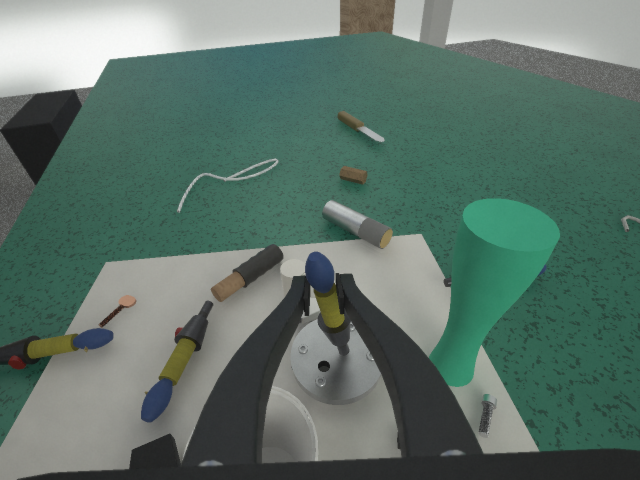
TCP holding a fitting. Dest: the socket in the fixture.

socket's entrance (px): x=323, y=366
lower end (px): x=344, y=350
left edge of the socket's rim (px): x=317, y=366
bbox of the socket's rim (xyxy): [317, 360, 329, 371]
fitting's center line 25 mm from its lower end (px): x=337, y=328
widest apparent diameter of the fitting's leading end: 11 px
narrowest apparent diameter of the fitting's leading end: 10 px
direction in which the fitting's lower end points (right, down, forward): [0.21, 0.74, 0.64]
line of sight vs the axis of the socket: 30 degrees
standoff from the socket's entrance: 0.0027 m
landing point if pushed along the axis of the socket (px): x=344, y=353
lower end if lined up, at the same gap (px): x=323, y=363

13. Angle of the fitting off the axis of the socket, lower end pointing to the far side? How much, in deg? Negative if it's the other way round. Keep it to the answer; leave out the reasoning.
+2

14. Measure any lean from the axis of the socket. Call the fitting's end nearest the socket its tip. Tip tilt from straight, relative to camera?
2° away from the camera.

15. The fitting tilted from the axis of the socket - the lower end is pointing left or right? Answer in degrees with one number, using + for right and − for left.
+10

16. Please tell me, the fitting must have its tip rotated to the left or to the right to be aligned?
To the left.

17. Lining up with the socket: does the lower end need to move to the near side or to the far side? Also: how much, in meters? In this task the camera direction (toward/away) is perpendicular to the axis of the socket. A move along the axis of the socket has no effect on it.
near side, 0.0088 m

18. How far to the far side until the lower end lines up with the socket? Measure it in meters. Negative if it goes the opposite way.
-0.0088
